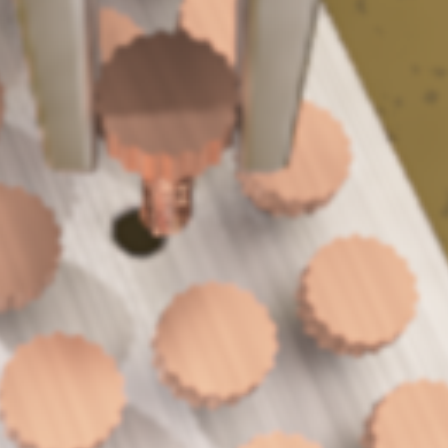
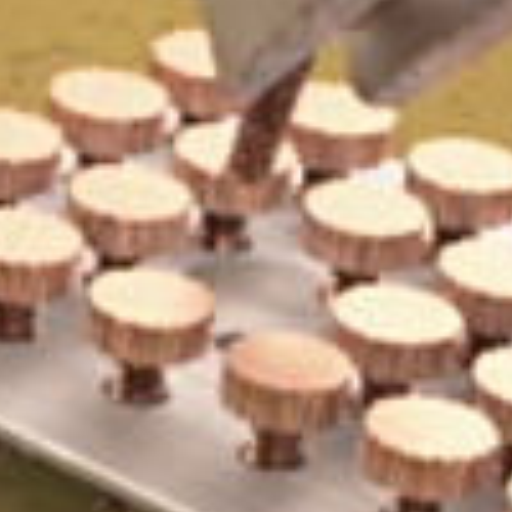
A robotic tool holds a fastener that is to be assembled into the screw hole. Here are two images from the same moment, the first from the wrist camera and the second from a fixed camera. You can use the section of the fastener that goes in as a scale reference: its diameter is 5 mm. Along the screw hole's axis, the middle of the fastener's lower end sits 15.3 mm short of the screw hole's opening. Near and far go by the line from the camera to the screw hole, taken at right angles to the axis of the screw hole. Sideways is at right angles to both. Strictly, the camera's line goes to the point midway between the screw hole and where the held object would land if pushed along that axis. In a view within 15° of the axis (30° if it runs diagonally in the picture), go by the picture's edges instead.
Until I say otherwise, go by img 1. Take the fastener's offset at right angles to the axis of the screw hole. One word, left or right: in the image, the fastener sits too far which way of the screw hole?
right
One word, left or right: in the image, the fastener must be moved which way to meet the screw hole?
left
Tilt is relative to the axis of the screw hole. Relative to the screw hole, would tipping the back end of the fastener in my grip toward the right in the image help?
Yes
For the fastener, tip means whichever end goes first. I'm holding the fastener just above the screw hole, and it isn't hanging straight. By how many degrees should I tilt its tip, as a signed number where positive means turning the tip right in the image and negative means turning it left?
-10°
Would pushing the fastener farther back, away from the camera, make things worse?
No
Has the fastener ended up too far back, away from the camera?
No
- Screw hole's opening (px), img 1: [139, 230]
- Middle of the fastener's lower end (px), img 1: [167, 212]
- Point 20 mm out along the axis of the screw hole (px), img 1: [173, 146]
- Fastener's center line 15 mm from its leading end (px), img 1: [167, 135]
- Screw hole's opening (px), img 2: [245, 343]
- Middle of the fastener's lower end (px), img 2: [244, 177]
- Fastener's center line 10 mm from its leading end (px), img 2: [279, 81]
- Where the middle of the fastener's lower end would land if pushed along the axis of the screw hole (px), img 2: [220, 322]
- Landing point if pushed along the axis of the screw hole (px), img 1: [141, 271]
